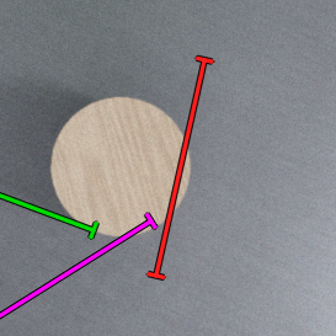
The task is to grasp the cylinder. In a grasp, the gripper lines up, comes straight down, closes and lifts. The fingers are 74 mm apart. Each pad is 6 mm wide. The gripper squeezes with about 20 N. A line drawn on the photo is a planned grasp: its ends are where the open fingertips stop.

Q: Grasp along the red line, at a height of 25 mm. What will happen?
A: It slips out as the fingers close.
